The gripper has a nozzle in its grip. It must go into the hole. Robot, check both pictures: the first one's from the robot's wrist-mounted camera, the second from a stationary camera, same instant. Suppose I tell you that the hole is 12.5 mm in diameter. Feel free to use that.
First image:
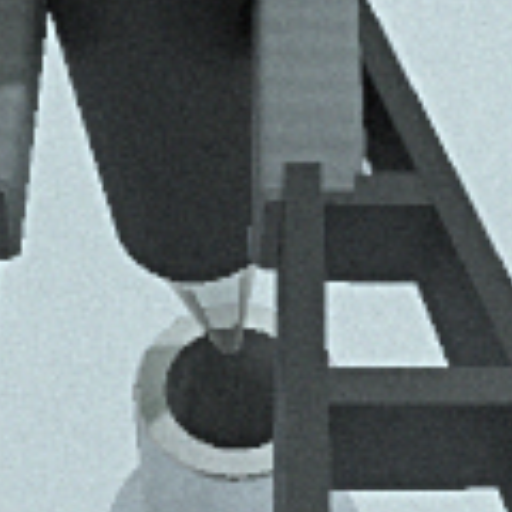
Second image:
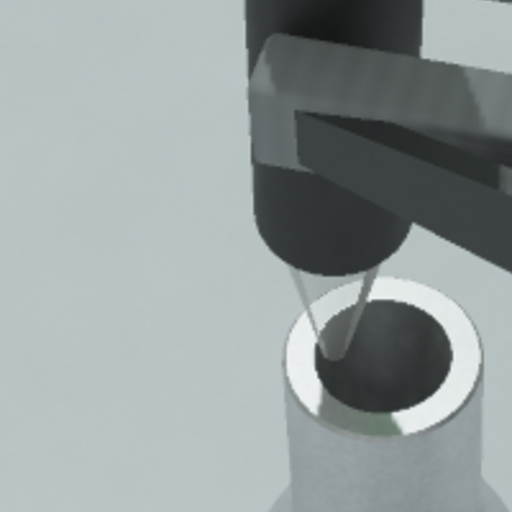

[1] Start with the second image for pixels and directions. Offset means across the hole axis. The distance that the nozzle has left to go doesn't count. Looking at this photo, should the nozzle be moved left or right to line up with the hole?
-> It should be moved right.

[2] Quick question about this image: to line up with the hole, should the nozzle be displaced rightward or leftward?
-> It should be displaced rightward.

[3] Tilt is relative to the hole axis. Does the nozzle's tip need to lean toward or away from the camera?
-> It needs to lean toward the camera.

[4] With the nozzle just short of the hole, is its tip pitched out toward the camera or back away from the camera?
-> Back away from the camera

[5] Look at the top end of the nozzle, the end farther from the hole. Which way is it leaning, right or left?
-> Right
